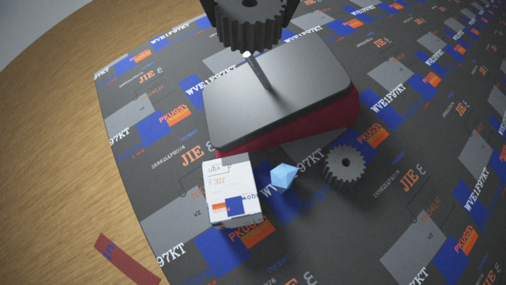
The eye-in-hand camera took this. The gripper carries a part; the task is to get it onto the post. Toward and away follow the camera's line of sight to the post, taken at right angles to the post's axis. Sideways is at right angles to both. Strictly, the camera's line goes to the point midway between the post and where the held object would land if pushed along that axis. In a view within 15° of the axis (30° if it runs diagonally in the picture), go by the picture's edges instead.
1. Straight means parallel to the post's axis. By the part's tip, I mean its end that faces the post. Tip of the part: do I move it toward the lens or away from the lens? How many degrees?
Toward the lens, 11.8°

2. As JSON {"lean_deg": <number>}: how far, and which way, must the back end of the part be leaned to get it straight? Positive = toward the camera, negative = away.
{"lean_deg": -11.8}

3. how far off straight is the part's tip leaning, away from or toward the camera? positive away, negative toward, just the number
+11.8°

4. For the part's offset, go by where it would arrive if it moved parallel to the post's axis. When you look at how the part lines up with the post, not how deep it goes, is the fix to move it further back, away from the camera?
Yes

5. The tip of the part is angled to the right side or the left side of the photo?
It is angled to the left side.

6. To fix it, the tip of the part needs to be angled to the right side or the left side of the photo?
It needs to be angled to the right side.

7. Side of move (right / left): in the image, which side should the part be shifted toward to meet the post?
Left

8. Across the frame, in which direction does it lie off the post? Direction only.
right

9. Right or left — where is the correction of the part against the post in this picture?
Left
